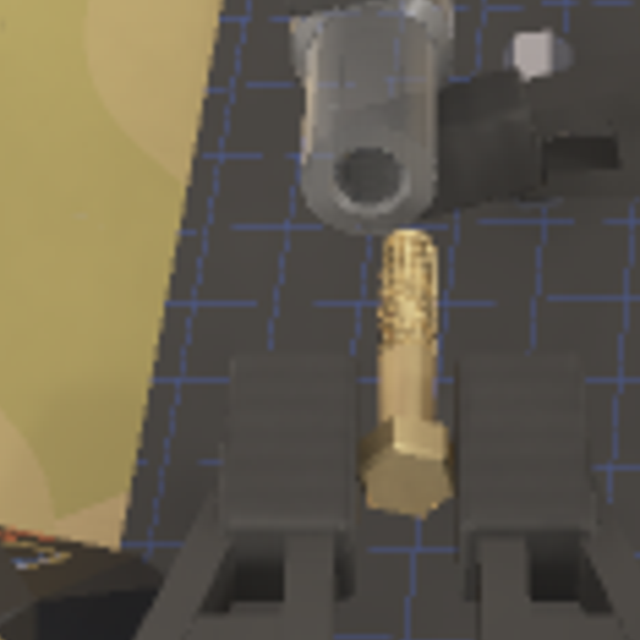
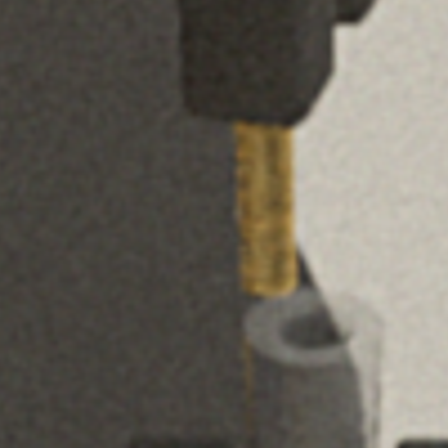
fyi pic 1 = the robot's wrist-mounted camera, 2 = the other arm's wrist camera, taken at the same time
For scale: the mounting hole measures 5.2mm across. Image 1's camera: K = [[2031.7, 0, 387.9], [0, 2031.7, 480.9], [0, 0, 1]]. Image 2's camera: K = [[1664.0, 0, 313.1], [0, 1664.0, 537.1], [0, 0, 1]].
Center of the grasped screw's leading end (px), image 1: (408, 248)
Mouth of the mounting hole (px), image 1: (368, 181)
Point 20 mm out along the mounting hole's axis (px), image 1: (362, 356)
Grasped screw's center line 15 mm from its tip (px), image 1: (407, 383)
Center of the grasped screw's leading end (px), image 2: (268, 284)
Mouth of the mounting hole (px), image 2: (313, 325)
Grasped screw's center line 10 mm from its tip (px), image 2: (266, 155)
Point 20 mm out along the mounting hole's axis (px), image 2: (313, 69)
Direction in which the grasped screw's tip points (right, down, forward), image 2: [0.00, 0.76, 0.64]
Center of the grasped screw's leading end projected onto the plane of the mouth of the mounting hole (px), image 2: (270, 342)
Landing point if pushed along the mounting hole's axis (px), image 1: (408, 208)
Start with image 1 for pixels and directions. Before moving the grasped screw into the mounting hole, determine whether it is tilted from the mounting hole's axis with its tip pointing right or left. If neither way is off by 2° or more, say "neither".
neither
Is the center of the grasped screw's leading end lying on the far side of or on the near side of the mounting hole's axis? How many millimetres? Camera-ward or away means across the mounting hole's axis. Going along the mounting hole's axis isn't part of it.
2.4 mm to the far side
